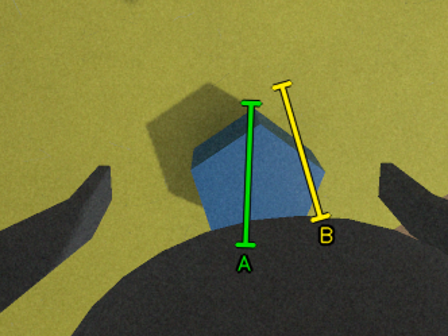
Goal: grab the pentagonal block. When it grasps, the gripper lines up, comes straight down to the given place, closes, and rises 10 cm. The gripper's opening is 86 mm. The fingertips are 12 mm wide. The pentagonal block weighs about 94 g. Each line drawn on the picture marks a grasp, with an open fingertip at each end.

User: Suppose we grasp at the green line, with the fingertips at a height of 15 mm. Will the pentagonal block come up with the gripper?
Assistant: Yes.
